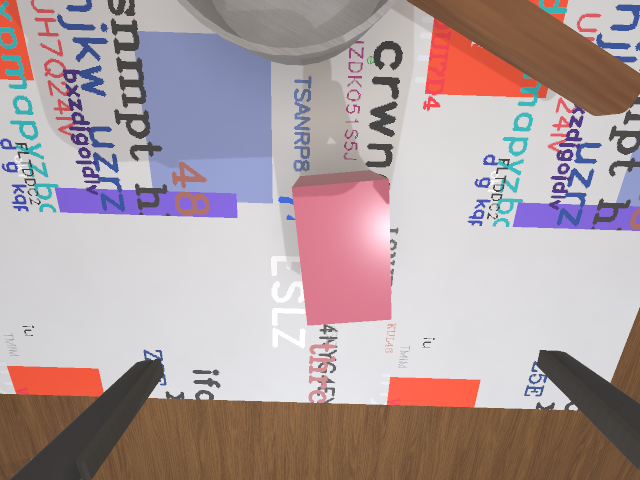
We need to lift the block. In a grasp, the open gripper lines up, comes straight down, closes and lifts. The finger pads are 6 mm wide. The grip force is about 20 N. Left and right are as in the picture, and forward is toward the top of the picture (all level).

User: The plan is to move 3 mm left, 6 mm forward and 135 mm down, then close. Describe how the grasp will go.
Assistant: It's held firmly, and lifts cleanly.

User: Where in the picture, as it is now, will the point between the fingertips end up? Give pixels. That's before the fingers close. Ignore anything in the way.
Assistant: (328, 225)

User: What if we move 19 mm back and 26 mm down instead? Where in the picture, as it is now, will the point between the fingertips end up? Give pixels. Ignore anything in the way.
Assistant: (341, 357)

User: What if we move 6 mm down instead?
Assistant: (347, 349)
